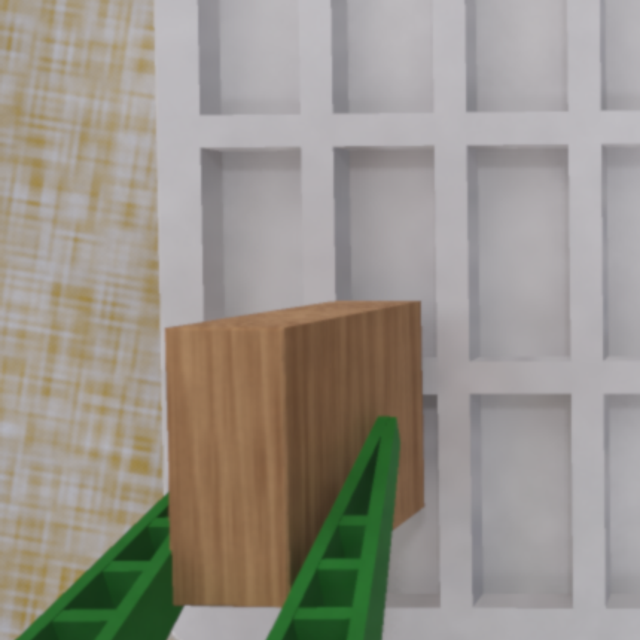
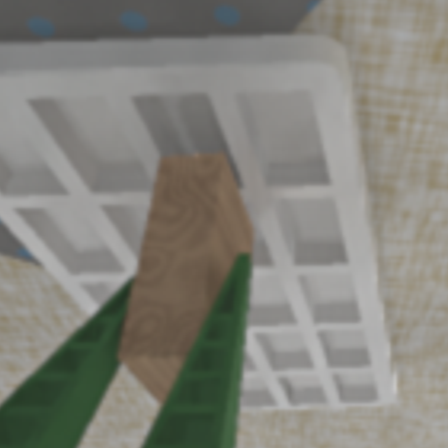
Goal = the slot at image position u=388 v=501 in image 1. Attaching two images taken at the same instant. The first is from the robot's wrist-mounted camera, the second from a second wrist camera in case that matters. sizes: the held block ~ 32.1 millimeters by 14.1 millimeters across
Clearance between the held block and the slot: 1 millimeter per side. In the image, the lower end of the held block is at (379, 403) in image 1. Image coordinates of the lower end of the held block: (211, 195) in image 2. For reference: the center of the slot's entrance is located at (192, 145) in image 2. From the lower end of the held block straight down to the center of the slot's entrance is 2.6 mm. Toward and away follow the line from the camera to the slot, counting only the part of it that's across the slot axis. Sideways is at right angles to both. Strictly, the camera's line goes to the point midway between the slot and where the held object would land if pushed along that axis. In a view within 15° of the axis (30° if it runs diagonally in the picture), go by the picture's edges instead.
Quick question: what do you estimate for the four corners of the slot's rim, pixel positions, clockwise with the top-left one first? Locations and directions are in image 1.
(336, 394), (437, 394), (440, 608), (340, 608)

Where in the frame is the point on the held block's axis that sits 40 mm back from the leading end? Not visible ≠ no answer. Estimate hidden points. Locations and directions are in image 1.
(257, 455)

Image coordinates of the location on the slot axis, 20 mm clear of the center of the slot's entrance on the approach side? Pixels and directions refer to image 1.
(344, 534)

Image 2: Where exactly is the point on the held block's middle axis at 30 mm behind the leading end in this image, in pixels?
(194, 309)

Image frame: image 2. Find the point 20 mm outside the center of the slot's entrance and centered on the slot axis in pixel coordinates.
(175, 220)

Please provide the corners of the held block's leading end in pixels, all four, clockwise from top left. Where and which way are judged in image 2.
(159, 155), (224, 151), (254, 229), (199, 233)

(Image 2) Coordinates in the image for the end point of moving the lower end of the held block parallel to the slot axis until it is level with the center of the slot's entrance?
(212, 186)

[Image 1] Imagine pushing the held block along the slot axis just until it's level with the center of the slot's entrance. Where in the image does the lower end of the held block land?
(384, 401)

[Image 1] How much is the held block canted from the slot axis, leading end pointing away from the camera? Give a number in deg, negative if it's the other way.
-2.5

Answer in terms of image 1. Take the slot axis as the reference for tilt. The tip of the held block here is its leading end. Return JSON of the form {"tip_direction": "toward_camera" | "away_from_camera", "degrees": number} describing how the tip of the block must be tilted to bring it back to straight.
{"tip_direction": "away_from_camera", "degrees": 2.5}

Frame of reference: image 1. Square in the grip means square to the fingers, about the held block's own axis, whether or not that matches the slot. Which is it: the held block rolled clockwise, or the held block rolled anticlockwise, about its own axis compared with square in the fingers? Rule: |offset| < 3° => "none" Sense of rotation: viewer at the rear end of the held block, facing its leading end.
none

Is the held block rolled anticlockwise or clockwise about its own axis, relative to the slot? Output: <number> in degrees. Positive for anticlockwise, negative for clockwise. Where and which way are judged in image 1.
0.0

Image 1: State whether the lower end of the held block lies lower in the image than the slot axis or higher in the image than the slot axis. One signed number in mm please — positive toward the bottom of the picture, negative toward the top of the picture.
-14.0

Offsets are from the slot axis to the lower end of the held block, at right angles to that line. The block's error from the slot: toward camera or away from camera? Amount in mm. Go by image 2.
Away from camera, 14.6 mm.

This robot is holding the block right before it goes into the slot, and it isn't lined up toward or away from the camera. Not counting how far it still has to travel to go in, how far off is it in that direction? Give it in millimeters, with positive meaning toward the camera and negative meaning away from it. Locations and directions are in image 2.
-14.6 mm
